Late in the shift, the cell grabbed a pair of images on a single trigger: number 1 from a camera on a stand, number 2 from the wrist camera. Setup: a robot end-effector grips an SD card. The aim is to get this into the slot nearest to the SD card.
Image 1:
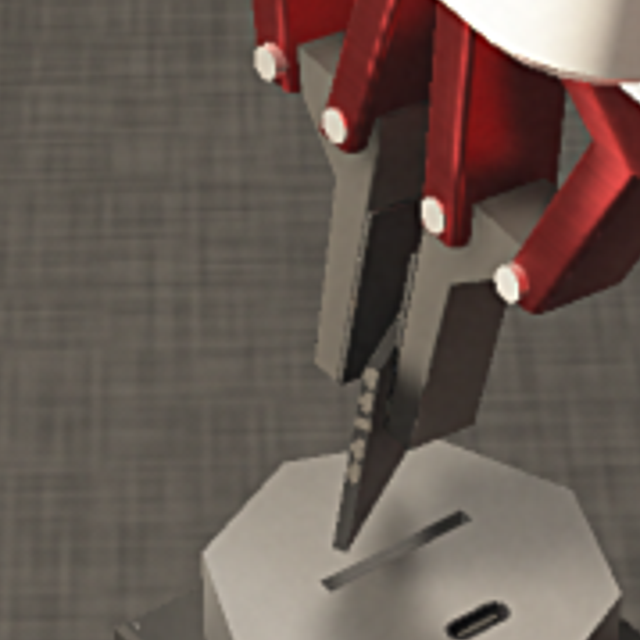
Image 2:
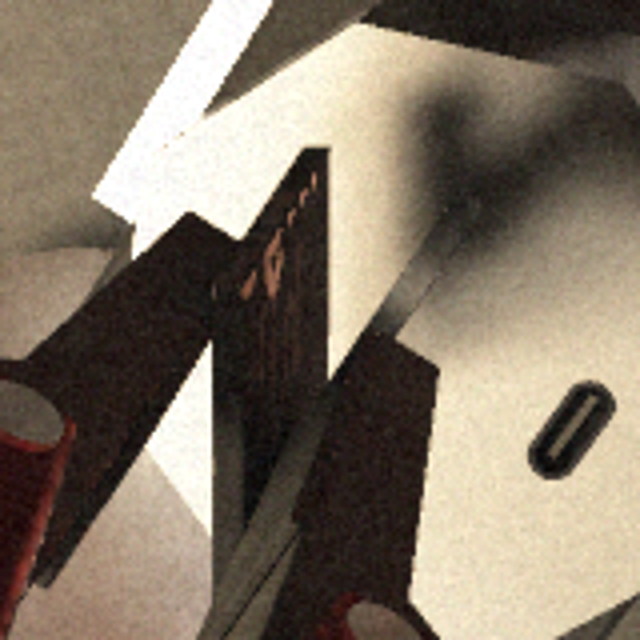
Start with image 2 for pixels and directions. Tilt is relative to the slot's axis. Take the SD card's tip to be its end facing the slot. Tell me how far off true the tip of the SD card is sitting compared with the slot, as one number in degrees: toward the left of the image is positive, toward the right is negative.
7°

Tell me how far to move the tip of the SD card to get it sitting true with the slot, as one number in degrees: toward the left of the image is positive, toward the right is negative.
-7°

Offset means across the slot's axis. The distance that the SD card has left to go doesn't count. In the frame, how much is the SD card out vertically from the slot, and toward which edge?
3 mm, toward the top edge

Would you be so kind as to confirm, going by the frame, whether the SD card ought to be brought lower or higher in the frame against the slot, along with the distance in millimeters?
Lower, 3 mm

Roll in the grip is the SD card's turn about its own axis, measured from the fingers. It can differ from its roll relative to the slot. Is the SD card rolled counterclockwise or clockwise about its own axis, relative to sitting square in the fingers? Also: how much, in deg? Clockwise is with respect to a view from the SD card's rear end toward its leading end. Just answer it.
32° counterclockwise

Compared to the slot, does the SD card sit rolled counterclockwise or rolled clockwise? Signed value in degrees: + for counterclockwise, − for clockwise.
31
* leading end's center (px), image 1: (371,498)
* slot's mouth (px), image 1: (396,550)
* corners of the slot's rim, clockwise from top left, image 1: (319,581), (461,509), (472,519), (330,592)
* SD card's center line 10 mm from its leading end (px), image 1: (381,443)
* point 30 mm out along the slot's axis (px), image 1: (401,380)
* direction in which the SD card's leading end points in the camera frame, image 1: [-0.12, 0.78, 0.62]
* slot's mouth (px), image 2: (394,311)
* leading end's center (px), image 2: (316,291)
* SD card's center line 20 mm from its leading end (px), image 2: (265,391)
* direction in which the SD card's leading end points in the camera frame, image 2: [0.00, -0.21, 0.98]
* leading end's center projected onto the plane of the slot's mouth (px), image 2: (334,269)
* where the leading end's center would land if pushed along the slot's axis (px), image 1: (370,526)
